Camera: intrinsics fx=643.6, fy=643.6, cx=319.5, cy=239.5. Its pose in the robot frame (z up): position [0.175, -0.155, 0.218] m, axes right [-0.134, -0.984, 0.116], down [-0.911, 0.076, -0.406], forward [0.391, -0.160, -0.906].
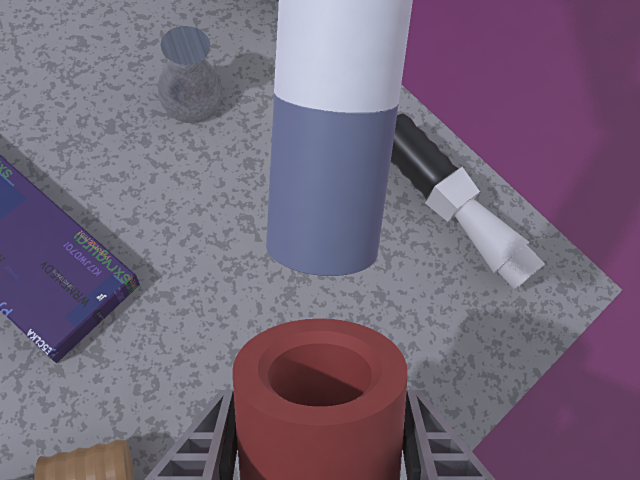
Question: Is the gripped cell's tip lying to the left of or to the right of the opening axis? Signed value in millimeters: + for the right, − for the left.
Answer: +0.3
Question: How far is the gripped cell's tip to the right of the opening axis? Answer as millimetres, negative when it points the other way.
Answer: +0.3
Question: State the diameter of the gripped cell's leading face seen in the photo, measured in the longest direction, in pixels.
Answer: 112 px
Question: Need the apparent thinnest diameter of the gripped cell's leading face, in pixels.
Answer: 50 px
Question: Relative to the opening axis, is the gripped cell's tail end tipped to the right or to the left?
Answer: Right
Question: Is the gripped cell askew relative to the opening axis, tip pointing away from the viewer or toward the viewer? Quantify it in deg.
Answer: 0 deg
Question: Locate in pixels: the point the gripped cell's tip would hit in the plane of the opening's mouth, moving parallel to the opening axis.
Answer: [321, 365]
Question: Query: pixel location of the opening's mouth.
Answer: [319, 365]
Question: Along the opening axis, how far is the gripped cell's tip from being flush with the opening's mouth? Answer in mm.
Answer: 23.1 mm
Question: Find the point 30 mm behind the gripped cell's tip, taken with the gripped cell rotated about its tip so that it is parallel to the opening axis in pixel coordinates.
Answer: [322, 63]
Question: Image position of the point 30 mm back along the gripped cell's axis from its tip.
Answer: [339, 64]
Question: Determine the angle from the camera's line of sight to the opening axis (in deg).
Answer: 54 deg
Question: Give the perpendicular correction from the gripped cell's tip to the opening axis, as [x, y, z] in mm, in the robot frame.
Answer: [0.1, 0.3, -0.1]
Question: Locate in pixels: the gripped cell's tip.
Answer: [321, 250]
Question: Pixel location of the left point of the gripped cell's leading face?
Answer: [266, 246]
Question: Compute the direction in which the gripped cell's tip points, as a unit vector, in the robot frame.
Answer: [-0.63, 0.08, -0.77]
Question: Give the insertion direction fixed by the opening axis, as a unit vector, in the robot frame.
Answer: [-0.65, 0.00, -0.76]
